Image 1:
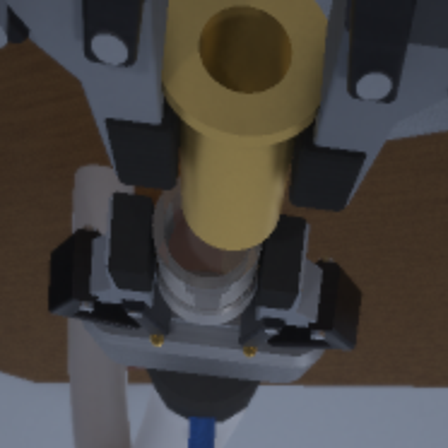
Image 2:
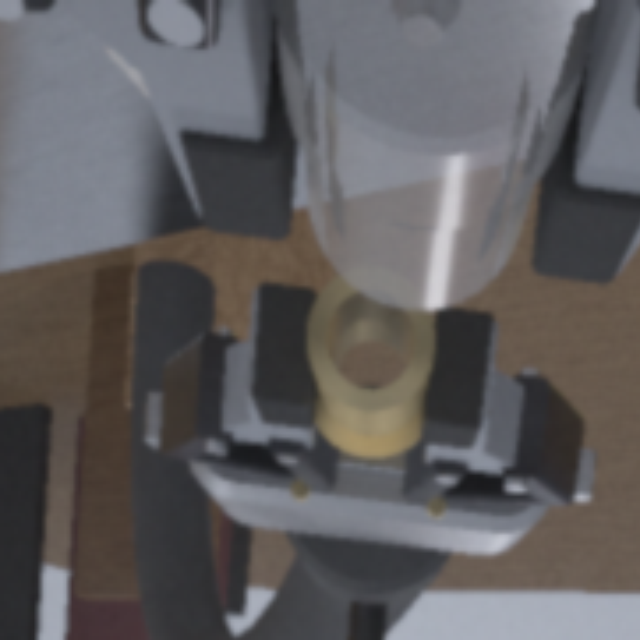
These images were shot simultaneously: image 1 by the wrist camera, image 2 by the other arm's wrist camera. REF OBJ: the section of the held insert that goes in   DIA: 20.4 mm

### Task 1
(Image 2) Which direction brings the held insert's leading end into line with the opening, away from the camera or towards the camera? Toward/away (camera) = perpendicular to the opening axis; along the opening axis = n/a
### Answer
Away

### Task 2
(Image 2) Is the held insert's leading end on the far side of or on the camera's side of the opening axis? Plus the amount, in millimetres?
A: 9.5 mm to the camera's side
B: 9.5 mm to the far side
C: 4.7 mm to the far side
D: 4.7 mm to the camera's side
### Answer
D

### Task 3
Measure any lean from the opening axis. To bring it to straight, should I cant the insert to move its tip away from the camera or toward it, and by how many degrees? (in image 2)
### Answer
Tip away from the camera, 14°

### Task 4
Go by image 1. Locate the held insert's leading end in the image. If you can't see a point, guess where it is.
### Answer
[231, 202]

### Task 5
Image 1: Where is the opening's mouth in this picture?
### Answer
[208, 230]

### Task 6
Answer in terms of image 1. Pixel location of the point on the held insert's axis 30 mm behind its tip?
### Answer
[244, 66]

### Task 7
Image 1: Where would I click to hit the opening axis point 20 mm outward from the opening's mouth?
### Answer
[208, 191]

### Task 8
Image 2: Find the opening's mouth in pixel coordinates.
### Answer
[417, 196]

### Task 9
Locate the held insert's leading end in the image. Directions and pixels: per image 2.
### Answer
[371, 340]

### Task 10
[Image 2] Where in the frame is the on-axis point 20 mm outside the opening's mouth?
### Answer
[408, 285]

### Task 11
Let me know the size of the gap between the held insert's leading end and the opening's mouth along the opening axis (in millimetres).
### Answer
27.9 mm

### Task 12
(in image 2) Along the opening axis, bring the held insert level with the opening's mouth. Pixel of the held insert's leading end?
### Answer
[373, 230]

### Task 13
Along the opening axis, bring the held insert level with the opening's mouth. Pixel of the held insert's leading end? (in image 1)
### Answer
[226, 253]

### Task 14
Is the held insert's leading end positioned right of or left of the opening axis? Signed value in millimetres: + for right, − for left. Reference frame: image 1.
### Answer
4.9

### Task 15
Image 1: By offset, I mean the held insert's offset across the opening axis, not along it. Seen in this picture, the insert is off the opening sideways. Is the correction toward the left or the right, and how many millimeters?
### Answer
Toward the left, 4.9 mm
